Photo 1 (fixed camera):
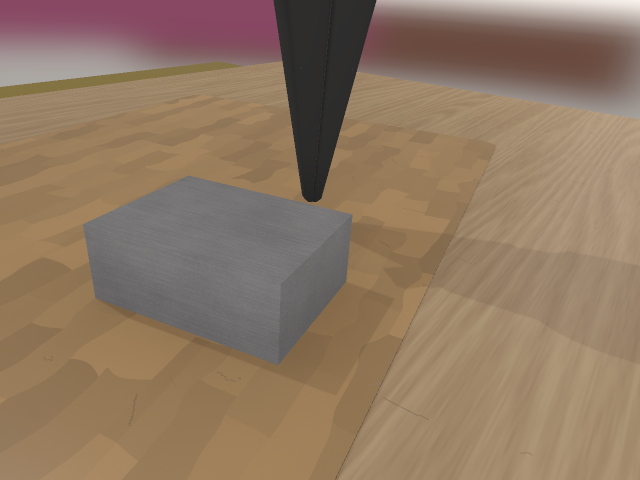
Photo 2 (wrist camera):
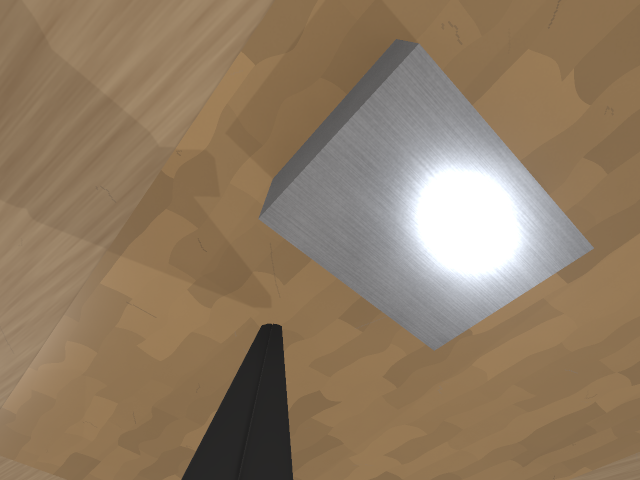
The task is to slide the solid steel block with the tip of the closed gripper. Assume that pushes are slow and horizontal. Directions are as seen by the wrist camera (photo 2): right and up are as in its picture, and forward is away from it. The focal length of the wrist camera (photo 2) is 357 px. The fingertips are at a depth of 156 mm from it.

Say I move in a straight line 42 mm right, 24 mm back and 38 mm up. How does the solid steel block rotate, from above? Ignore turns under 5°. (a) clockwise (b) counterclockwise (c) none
c

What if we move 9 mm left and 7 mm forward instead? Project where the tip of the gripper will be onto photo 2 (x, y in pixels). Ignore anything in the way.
[255, 324]
